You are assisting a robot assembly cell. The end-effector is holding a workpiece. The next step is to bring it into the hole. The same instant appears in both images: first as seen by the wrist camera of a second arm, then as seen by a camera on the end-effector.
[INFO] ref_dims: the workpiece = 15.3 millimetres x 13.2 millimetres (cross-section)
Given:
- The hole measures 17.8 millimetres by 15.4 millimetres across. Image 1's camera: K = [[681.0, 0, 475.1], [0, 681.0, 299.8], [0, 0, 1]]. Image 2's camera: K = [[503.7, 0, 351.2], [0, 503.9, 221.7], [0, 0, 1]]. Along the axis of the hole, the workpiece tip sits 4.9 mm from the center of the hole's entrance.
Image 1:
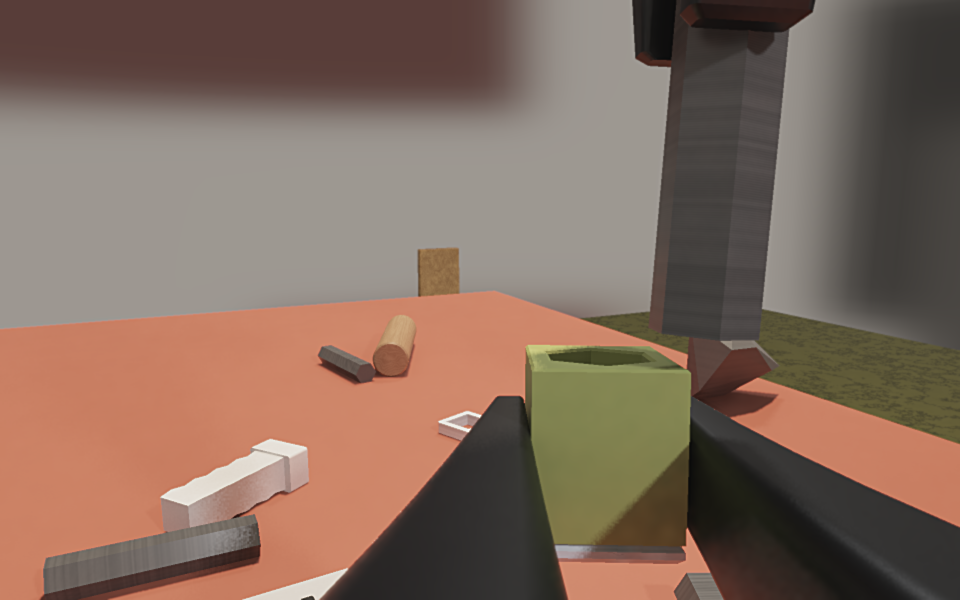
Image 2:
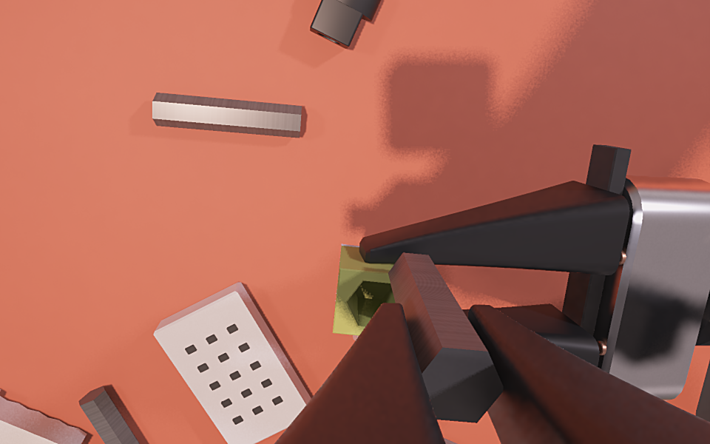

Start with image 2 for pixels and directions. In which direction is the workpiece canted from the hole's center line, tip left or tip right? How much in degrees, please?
left, 1°
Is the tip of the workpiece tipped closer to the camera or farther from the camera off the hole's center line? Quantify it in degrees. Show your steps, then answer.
If it were straight, the workpiece would be seen about 21° from end-on
It's seen about 18° from end-on
Its tail end leans 21 - 18 = 3° closer to the camera, so its tip points farther from the camera
=> farther, 3°
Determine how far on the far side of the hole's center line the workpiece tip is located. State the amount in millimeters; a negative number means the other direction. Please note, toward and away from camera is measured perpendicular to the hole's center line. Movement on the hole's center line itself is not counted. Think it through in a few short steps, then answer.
Image 2: tip at (413, 275), hole at (374, 305)
Image 1: tip at (701, 333), hole at (598, 356)
Let g be the gap along the axis, d the offset away from image 2's camera, and s the offset to the right in image 2
s ≈ 13.5 mm
In image 2 it looks -7.8 mm out along the axis: 0.4 g + 0.91 d - 0.1 s = -7.8
In image 1 it looks 3.6 mm out along the axis: 0.99 g - 0.07 d - 0.13 s = 3.6
Solving: g = 4.8 mm, d = -9.2 mm
=> -9.2
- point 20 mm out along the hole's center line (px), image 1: (600, 228)
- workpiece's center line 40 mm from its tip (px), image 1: (727, 45)
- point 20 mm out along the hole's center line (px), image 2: (377, 334)
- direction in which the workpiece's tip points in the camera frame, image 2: [0.00, -0.18, 0.98]
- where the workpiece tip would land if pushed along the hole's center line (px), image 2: (411, 269)
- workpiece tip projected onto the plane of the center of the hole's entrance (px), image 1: (700, 367)
